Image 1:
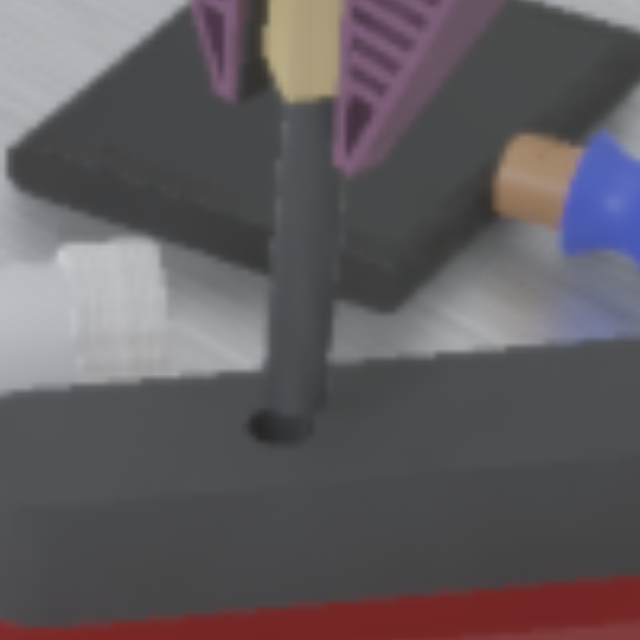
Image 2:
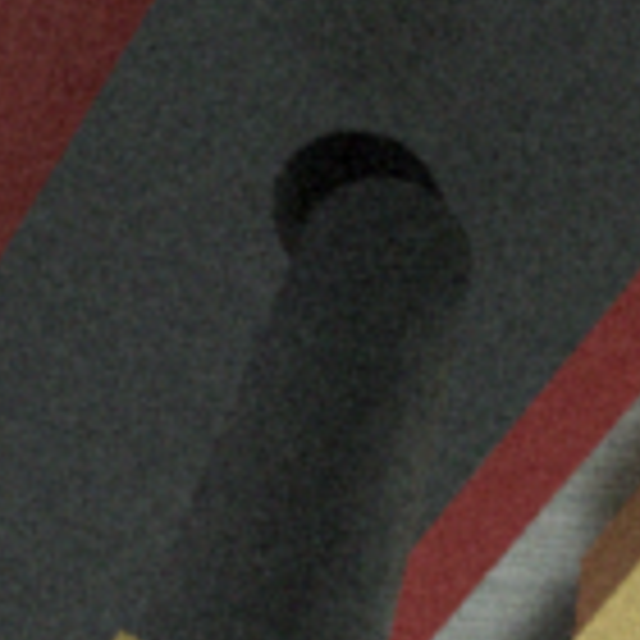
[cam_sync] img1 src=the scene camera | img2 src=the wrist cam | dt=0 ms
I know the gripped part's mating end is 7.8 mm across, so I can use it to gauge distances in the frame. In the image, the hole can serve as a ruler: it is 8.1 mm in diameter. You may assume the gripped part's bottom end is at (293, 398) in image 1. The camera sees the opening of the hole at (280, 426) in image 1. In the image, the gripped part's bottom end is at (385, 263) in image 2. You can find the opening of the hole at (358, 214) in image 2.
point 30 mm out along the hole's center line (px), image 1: (293, 212)
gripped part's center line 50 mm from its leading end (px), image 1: (326, 23)
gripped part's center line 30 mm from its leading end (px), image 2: (274, 611)
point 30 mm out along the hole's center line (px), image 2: (250, 555)
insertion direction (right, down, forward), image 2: [0.09, -0.61, 0.79]
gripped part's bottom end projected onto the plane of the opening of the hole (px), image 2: (398, 218)
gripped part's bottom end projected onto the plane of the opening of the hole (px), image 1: (291, 433)
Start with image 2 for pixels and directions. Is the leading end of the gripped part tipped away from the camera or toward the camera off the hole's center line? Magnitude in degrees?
away, 2 degrees
